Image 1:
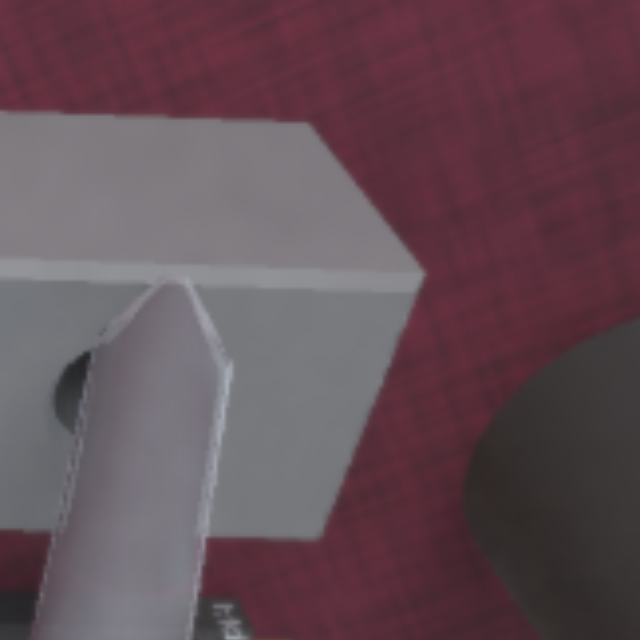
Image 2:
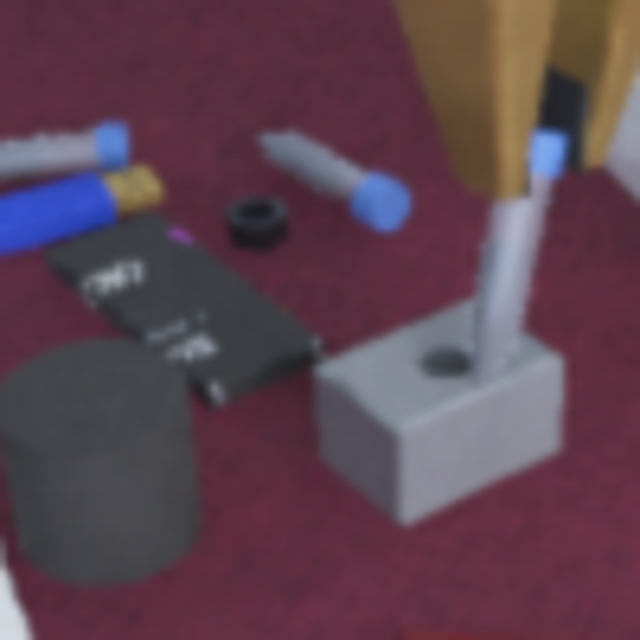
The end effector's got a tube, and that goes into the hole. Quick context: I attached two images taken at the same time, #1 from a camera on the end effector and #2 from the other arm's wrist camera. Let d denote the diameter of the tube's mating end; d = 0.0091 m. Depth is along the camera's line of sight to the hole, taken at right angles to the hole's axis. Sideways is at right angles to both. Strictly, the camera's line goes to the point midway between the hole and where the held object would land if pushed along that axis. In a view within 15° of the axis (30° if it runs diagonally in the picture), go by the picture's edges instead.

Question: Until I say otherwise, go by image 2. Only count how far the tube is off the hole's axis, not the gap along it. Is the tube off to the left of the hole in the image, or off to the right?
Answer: It's off to the right.
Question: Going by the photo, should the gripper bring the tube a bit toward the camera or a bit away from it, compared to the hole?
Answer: A bit away from the camera, 9.2 mm.
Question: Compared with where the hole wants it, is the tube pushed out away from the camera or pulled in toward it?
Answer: Pulled in
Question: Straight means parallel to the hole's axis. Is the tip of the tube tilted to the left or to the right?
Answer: The tip is tilted to the left.
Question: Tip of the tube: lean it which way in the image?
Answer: Right
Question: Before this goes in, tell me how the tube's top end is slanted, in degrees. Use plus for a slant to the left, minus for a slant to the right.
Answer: -12°
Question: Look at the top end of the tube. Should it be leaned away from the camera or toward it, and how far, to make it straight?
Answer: Toward the camera, 24 degrees
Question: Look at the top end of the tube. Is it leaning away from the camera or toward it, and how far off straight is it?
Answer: Away from the camera, 24 degrees
